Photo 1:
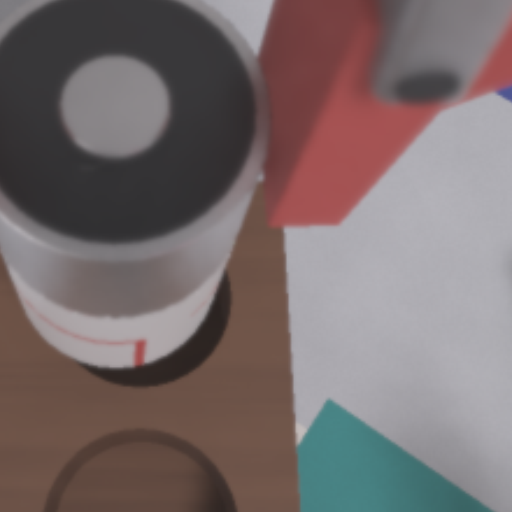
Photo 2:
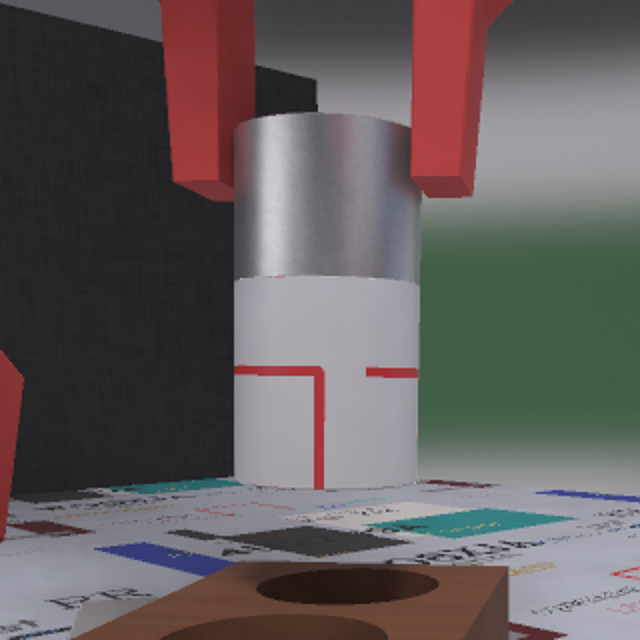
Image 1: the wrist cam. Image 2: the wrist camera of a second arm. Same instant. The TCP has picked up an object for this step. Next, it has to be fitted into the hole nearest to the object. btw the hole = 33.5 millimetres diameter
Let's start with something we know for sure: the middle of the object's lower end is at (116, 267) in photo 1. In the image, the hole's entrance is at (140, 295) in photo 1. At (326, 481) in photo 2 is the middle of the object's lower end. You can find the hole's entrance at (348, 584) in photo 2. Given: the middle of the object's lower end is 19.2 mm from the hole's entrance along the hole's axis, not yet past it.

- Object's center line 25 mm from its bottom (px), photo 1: (115, 219)
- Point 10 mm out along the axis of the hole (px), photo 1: (139, 281)
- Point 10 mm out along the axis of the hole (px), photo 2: (346, 531)
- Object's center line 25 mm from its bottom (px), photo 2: (327, 342)
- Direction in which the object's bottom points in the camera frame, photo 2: [-0.02, 0.99, 0.11]
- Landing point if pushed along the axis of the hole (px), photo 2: (328, 584)
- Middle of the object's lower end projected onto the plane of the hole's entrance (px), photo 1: (120, 296)
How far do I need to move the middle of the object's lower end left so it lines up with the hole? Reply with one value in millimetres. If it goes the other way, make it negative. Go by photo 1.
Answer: -3.6
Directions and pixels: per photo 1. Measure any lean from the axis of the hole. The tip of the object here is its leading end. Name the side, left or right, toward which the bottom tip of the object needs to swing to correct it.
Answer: right
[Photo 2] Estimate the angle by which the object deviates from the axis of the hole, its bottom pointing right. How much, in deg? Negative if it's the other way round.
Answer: -1.8
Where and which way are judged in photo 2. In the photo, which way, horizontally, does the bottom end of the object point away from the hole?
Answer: Left
